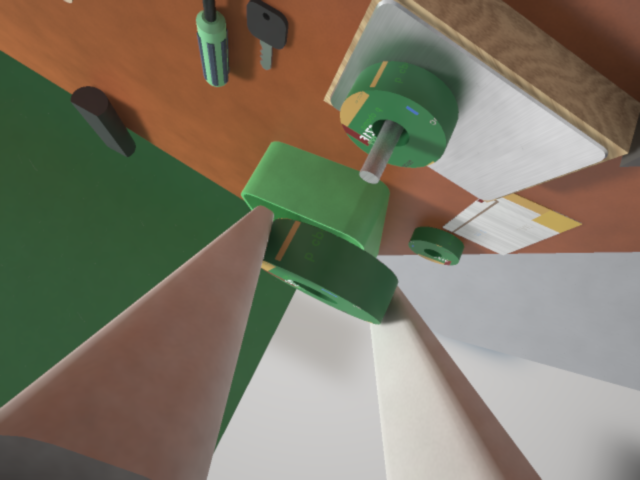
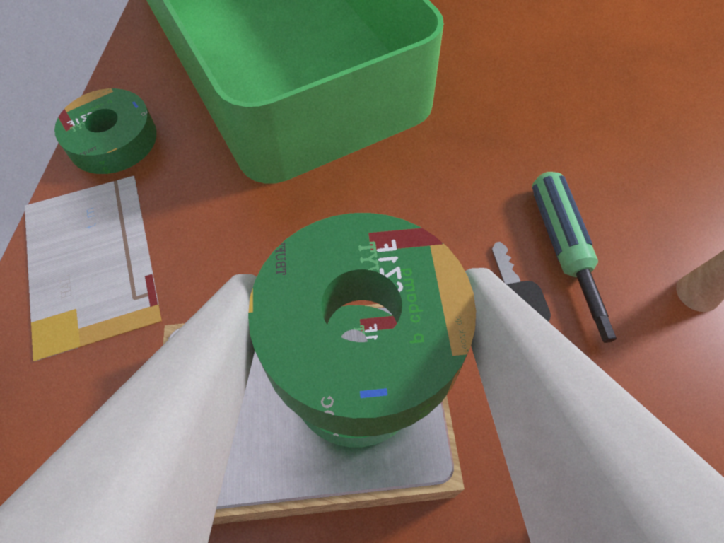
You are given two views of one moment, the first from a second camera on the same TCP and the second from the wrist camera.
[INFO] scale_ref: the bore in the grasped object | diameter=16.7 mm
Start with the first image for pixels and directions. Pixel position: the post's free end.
(368, 177)

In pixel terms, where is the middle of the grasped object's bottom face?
(334, 253)

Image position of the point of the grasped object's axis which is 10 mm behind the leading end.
(321, 280)

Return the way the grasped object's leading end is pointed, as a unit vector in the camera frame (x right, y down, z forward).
[0.45, -0.87, 0.23]

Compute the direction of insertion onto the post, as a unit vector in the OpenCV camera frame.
[0.44, -0.86, 0.24]

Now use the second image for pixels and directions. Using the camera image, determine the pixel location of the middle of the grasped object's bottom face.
(362, 332)

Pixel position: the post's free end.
(353, 342)

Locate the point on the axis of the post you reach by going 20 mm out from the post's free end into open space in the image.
(351, 315)

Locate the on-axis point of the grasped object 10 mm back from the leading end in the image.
(361, 314)

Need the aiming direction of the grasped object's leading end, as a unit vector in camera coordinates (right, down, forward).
[0.02, 0.51, 0.86]

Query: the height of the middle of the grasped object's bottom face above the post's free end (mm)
37.9 mm

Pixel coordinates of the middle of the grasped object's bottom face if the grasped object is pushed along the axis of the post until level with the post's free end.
(363, 383)

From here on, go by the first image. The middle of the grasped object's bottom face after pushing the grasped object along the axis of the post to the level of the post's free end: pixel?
(378, 164)

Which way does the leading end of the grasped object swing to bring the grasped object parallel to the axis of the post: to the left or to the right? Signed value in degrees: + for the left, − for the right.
0.4

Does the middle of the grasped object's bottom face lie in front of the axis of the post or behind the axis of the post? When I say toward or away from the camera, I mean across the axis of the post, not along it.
In front

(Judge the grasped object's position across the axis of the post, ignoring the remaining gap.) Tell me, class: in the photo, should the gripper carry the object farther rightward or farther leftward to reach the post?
It should carry it farther leftward.

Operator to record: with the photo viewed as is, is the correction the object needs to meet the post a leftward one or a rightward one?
Leftward
